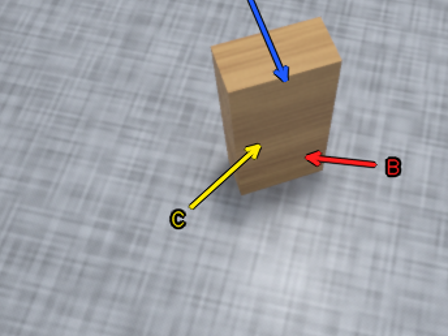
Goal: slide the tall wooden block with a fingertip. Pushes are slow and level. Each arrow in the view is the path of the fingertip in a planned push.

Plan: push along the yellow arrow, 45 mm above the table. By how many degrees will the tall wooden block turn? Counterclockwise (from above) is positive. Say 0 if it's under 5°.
0
